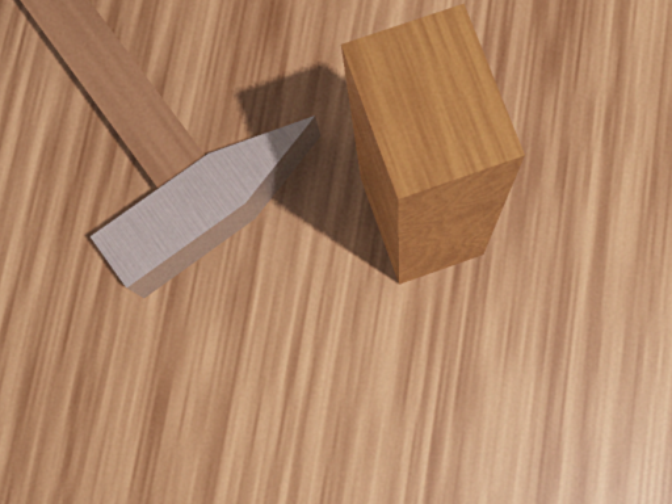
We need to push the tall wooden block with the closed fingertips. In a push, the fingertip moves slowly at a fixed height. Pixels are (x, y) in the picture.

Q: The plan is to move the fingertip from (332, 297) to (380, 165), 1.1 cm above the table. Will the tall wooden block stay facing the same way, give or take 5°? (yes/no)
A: no
